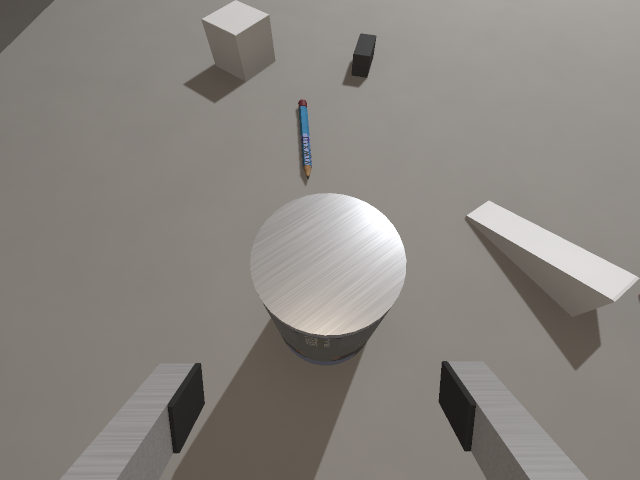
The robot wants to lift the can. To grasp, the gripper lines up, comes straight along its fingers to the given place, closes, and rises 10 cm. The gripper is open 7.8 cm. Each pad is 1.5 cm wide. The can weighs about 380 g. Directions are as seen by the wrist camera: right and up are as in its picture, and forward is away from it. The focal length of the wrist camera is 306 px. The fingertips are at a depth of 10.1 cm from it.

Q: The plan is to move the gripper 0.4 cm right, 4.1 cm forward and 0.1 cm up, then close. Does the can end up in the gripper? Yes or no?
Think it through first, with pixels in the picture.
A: Open fingertips: [245, 339] and [412, 338]
Their height above the table: 9.4 cm
Way in: clear.
The fingers overlap it by 1.1 cm from their tips.
They only catch its edge, so the first finger pushes it aside.
Answer: No

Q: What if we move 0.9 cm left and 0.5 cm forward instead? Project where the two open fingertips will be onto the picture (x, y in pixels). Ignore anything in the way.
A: [181, 376] and [407, 375]

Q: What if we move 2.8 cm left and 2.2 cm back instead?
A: [60, 423] and [362, 421]
